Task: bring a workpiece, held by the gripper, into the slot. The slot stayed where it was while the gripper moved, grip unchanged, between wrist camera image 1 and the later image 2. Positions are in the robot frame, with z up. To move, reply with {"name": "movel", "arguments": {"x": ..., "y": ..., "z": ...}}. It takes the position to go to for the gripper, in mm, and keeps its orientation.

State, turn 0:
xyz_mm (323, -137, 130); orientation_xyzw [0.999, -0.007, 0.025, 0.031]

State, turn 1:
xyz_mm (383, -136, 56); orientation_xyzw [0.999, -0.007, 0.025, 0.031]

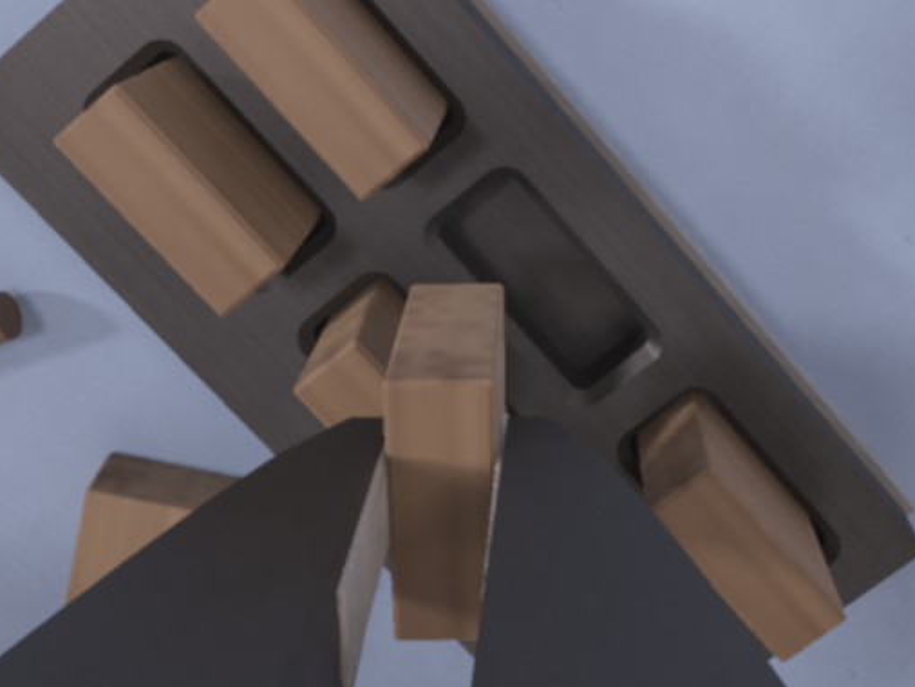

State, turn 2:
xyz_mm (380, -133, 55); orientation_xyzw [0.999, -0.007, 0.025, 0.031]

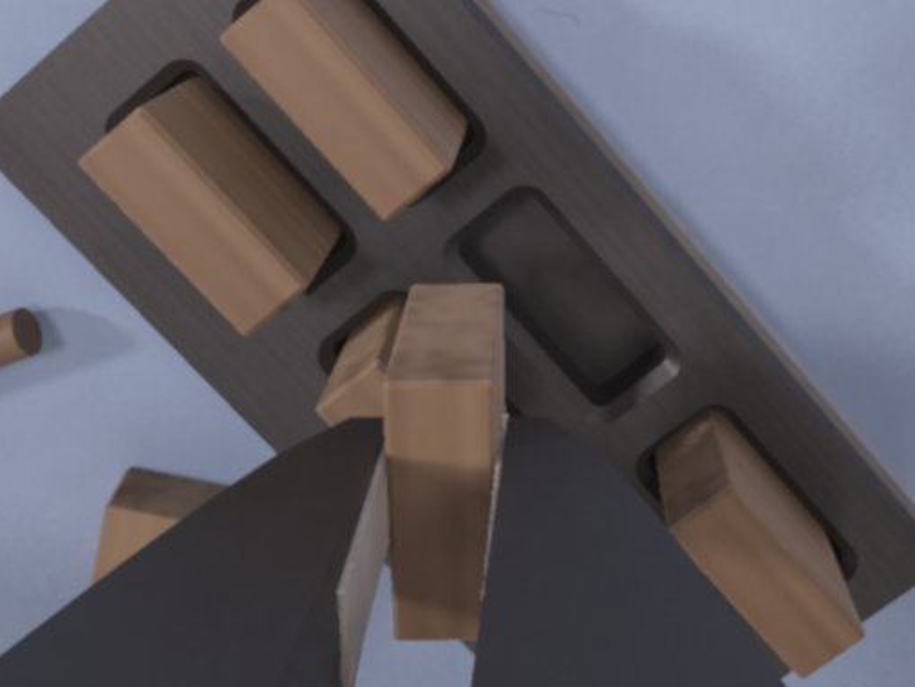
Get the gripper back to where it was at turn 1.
{"name": "movel", "arguments": {"x": 383, "y": -136, "z": 56}}

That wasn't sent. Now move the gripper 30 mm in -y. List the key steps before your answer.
Now at (380, -133, 55)
Move by (0, -30, 0)
x: 380 + 0 = 380
y: -133 - 30 = -163
z: 55 + 0 = 55
Answer: {"name": "movel", "arguments": {"x": 380, "y": -163, "z": 55}}
